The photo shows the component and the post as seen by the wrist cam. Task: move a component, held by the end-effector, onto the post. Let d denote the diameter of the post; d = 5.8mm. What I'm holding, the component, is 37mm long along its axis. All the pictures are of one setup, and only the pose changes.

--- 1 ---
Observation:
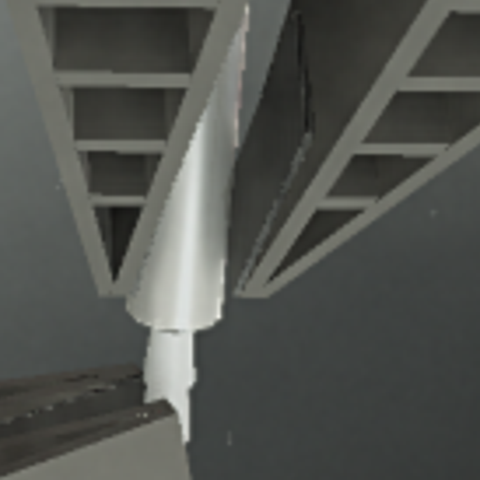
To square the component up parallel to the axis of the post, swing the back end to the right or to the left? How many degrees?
0 degrees
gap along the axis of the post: 1.6 mm

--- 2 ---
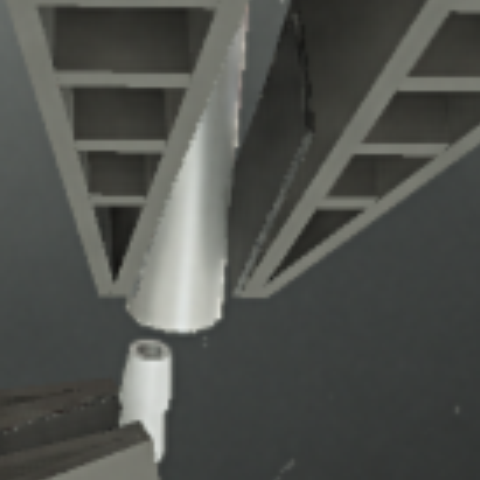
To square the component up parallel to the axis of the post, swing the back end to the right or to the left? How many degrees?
3 degrees right
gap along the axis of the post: 5.4 mm

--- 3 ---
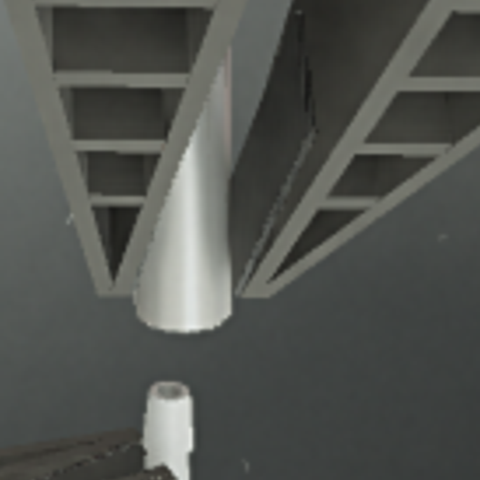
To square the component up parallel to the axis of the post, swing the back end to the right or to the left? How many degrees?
3 degrees right
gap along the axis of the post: 9.4 mm

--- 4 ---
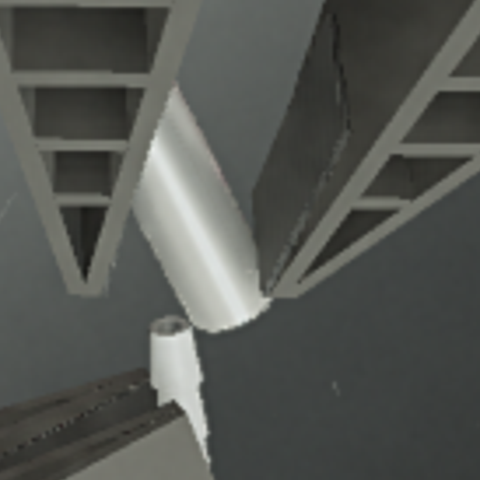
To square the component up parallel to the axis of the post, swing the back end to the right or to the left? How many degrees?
19 degrees right
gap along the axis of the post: 1.8 mm

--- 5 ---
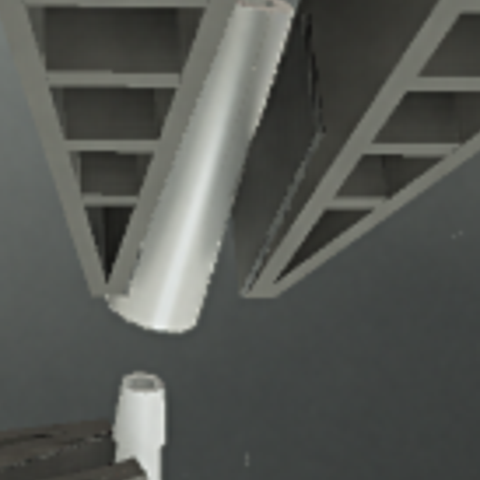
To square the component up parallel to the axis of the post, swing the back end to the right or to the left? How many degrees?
12 degrees left
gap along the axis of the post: 6.6 mm

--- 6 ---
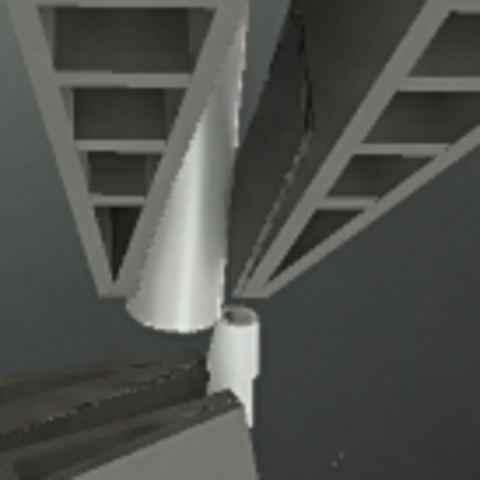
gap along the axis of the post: 0.6 mm

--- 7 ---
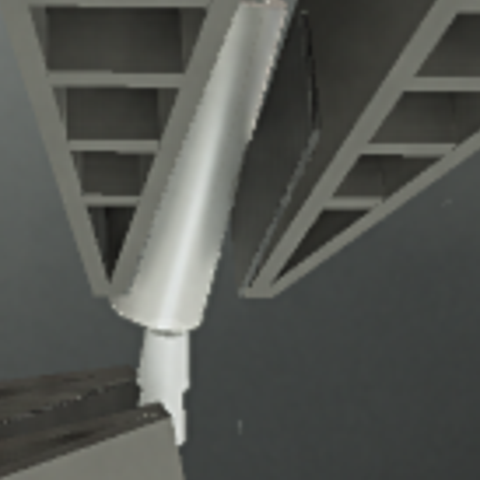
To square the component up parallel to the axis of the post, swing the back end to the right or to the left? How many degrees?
10 degrees left
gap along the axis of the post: 2.0 mm

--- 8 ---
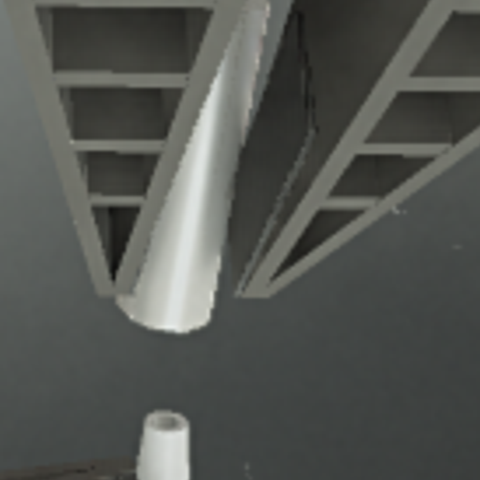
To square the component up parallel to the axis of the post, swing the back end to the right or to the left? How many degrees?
5 degrees left
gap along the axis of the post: 9.3 mm
